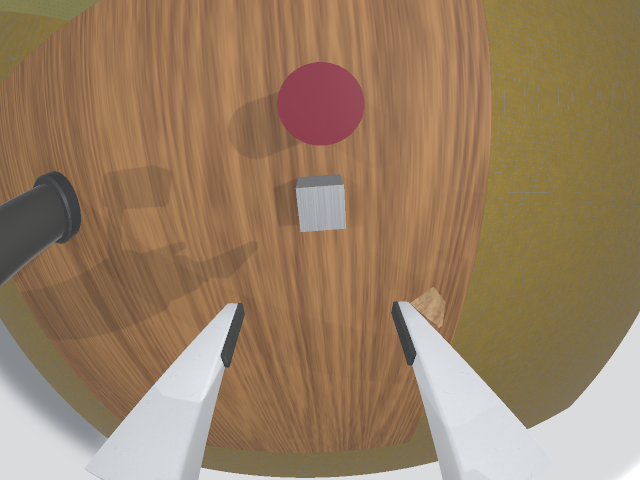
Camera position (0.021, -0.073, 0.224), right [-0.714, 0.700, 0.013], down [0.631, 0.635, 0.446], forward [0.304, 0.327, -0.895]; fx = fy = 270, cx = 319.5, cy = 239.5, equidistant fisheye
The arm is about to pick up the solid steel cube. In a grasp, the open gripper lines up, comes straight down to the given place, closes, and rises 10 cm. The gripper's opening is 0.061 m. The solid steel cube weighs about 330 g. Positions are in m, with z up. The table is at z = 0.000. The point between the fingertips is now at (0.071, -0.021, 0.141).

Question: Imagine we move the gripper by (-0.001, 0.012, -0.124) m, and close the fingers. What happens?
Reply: It's held firmly, and lifts cleanly.

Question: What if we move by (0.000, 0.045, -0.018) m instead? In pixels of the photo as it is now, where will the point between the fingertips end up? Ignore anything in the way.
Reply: (377, 331)

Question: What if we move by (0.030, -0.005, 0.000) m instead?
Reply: (261, 337)

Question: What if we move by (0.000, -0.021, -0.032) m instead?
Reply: (286, 240)

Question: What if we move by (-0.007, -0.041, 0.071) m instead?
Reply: (158, 436)

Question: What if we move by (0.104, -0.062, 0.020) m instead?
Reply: (98, 358)

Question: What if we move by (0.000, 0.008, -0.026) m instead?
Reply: (329, 283)

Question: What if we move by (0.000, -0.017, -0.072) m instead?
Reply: (298, 215)

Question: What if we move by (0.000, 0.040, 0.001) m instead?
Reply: (377, 354)
